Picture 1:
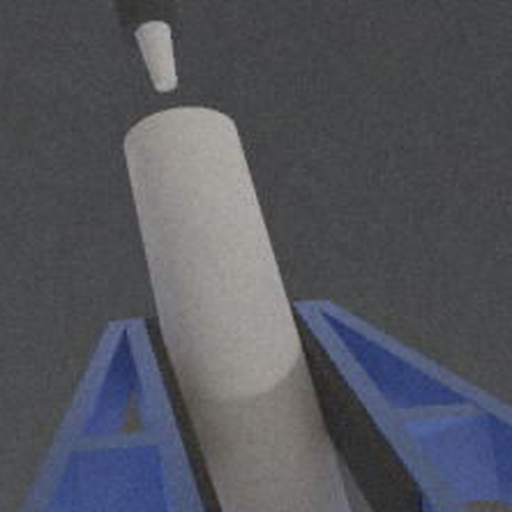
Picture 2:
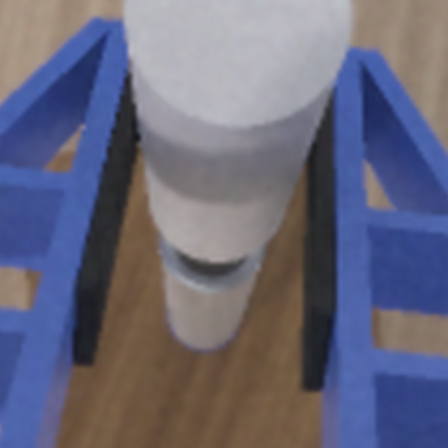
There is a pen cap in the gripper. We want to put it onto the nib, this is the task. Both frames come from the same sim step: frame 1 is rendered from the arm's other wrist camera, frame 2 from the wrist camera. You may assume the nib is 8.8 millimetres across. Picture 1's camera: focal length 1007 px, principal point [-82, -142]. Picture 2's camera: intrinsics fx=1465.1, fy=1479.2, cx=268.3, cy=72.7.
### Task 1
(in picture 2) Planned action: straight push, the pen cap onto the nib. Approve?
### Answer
Yes. It's lined up and straight, so push it straight on.
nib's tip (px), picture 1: [165, 85]
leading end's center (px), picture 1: [178, 136]
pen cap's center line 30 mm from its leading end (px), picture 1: [249, 415]
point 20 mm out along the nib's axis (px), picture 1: [205, 242]
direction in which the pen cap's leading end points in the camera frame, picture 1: [-0.04, -0.68, 0.73]
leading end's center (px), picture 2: [218, 192]
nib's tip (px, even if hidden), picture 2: [216, 205]
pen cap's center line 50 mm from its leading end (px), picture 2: [235, 41]
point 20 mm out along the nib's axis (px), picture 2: [221, 164]
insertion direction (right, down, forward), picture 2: [-0.05, 0.26, 0.96]
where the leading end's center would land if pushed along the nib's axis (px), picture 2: [216, 205]
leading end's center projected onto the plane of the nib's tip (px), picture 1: [165, 85]
